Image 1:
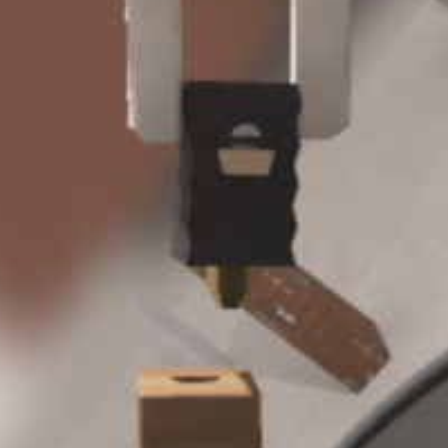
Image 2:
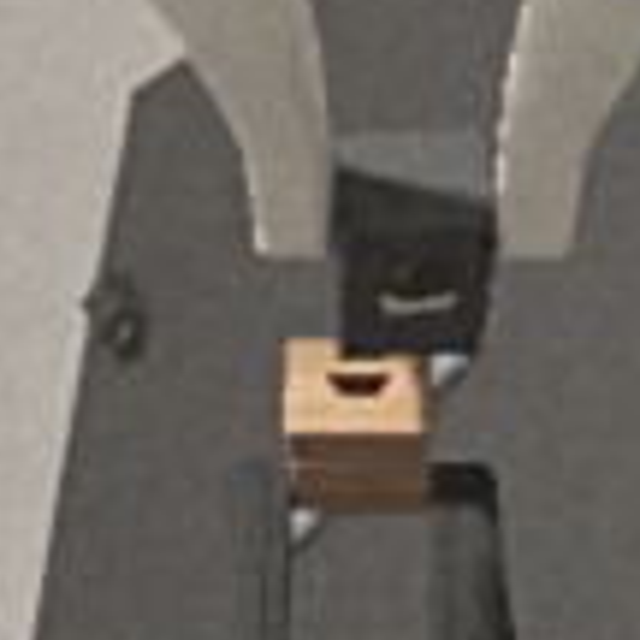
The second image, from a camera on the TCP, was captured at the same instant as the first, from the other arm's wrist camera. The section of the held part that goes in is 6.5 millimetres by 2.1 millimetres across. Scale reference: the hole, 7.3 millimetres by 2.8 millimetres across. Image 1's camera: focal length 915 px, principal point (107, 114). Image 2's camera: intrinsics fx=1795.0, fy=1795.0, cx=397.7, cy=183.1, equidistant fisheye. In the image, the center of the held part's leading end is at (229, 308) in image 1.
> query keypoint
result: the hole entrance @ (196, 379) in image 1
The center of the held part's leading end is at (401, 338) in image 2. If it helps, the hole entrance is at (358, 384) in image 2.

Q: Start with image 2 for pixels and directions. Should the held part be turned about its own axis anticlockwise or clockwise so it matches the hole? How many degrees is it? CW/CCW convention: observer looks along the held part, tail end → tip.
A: clockwise, 6°
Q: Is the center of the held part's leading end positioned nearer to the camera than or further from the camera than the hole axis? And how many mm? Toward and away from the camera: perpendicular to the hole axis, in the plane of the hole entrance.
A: further, 0.3 mm
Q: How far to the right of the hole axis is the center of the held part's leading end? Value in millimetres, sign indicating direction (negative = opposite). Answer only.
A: 4.8
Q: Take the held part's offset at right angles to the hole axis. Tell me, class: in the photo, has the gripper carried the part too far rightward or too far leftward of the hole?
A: It has carried it too far rightward.
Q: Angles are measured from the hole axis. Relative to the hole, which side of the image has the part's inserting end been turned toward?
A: Left
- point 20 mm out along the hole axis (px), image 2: (354, 291)
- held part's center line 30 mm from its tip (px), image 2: (415, 188)
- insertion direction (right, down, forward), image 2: [0.00, 0.57, 0.82]
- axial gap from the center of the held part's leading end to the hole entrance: 9.6 mm
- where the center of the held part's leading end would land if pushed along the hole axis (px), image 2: (401, 380)
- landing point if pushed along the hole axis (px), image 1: (230, 378)
